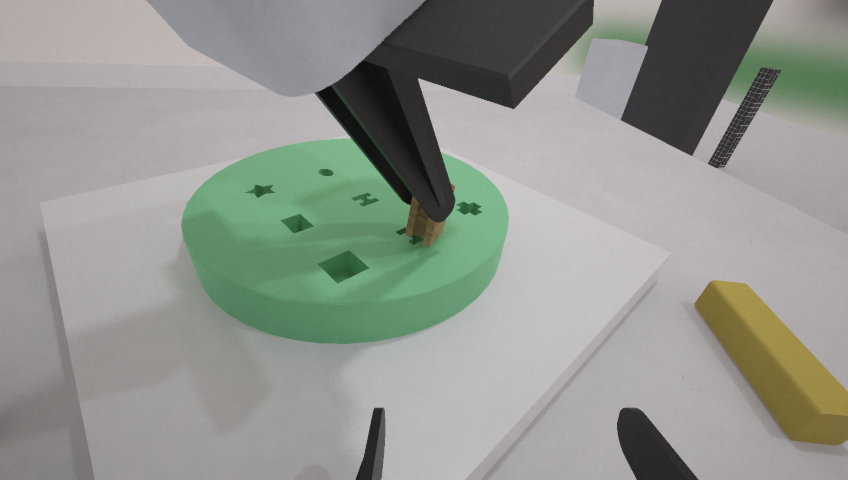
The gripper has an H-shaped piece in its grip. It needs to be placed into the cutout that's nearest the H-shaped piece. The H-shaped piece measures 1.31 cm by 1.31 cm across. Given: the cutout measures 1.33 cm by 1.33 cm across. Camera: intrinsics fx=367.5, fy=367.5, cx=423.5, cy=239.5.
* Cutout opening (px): (414, 233)
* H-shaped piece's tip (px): (423, 235)
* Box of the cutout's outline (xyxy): [396, 223, 432, 243]
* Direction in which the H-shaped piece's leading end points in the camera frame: [-0.17, 0.72, 0.67]
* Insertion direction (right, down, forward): [-0.07, 0.81, 0.58]
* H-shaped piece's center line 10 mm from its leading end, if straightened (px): (425, 217)
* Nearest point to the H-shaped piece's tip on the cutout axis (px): (414, 231)
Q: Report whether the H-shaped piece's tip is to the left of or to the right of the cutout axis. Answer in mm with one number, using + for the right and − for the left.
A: +4.4
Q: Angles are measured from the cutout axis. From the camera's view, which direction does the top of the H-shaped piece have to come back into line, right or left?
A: Left
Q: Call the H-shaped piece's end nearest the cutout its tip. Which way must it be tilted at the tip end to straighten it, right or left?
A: right
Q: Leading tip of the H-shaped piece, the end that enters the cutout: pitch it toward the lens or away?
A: Toward the lens
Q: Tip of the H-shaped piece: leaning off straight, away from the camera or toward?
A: Away
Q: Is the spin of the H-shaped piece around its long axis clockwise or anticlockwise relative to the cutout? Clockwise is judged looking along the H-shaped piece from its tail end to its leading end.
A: Anticlockwise
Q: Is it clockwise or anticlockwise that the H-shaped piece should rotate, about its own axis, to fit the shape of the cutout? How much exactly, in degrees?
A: 17.8° clockwise
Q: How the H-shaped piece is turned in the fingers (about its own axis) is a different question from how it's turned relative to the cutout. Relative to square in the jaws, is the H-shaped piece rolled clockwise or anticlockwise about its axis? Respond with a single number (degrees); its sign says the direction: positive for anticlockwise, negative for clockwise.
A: +17.8
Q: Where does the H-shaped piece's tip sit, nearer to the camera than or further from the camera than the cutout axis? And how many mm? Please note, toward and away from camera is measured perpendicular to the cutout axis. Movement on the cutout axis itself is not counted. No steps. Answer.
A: 2.9 mm nearer
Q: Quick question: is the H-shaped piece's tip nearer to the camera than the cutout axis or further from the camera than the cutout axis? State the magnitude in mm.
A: 2.9 mm nearer
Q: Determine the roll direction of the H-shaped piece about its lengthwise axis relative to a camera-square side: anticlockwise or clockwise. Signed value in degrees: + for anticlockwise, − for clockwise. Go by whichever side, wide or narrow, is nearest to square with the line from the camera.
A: -21.5
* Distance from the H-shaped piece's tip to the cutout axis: 5.3 mm
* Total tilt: 9.5°
